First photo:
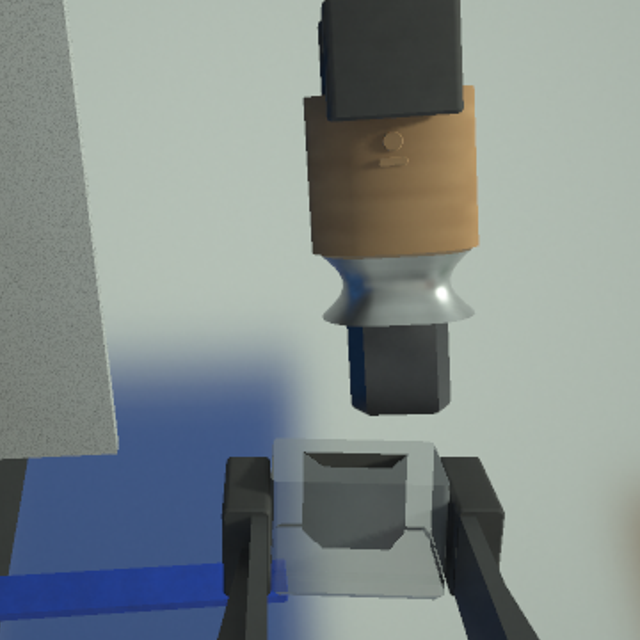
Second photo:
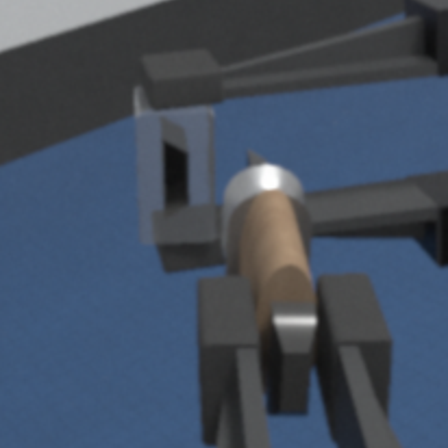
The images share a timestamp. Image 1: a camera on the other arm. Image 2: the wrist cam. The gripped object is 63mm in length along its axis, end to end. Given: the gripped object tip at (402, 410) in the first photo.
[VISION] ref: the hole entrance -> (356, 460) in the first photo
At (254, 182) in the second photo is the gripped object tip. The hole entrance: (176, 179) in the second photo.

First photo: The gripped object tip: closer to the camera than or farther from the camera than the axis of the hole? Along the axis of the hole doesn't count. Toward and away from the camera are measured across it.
closer

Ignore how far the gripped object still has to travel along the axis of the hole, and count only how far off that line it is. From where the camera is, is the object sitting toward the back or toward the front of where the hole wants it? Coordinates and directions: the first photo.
front

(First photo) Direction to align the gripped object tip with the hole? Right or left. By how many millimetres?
left, 8 mm

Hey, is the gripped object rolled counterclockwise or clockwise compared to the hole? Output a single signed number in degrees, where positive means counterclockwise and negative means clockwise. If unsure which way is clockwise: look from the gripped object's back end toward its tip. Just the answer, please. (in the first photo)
-2

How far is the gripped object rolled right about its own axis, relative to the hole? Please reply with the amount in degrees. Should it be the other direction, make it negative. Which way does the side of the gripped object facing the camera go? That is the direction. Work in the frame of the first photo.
-2

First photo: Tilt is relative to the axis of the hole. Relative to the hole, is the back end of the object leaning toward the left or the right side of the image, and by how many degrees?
Toward the left side, 4 degrees

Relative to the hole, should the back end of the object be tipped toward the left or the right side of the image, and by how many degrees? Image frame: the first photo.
Toward the right side, 4 degrees
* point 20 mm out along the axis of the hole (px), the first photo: (359, 360)
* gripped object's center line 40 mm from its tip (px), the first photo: (391, 170)
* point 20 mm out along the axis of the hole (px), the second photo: (181, 217)
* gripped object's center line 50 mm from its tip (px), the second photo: (283, 327)
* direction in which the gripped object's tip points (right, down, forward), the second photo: [-0.01, -0.29, 0.96]
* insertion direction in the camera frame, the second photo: [-0.05, -0.22, 0.97]
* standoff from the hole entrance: 17 mm
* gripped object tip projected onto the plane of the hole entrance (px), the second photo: (245, 152)
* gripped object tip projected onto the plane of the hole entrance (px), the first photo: (398, 504)
